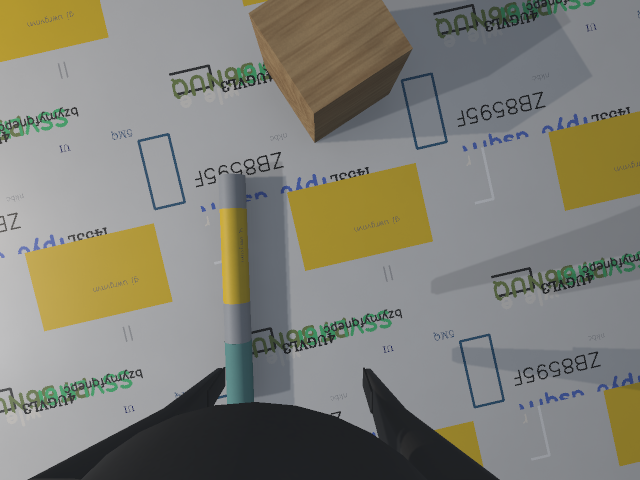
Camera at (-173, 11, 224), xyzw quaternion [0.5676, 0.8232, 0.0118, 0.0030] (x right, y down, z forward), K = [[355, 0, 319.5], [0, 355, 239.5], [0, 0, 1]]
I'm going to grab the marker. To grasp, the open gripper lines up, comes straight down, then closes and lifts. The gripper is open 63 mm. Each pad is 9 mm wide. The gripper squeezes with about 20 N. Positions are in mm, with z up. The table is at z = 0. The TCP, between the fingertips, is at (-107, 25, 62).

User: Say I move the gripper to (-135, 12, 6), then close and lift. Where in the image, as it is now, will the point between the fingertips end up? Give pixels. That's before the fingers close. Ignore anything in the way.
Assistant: (297, 289)

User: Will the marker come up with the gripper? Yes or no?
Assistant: No

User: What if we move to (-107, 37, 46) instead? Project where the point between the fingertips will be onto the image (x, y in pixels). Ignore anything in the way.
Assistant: (318, 371)

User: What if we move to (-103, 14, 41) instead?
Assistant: (275, 359)

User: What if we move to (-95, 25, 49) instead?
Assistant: (287, 387)

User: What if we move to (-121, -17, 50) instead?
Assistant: (227, 310)

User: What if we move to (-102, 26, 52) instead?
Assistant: (293, 377)

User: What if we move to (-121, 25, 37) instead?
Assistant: (307, 331)

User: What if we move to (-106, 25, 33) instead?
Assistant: (297, 355)
